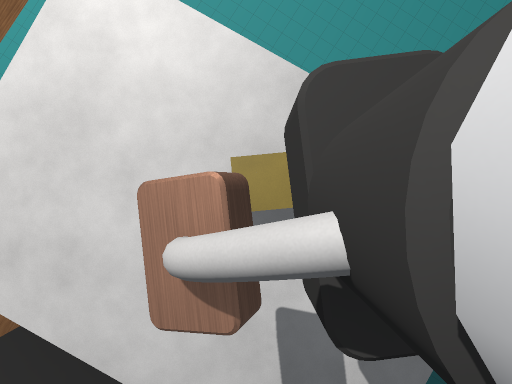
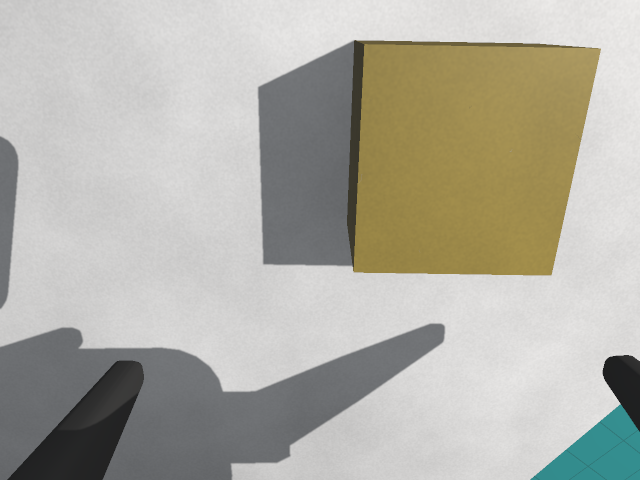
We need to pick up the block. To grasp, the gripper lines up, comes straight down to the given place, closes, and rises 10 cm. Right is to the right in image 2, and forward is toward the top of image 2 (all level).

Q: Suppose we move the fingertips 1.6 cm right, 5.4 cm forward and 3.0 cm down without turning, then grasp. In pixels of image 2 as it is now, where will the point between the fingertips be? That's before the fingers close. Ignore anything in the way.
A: (442, 86)

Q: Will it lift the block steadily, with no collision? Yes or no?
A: Yes

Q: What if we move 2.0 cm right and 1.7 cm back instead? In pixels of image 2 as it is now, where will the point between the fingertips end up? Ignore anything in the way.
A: (457, 430)

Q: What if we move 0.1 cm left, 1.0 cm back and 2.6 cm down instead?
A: (359, 337)

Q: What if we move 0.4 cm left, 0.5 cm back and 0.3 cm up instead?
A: (355, 395)
